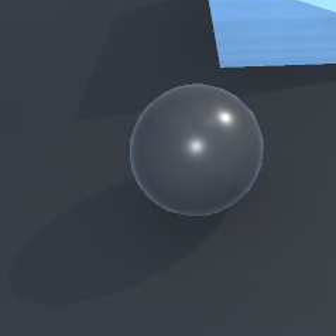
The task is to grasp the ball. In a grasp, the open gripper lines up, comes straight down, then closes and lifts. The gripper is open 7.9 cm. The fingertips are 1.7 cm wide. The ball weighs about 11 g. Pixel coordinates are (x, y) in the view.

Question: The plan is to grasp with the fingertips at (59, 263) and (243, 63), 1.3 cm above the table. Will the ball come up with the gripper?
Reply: Yes
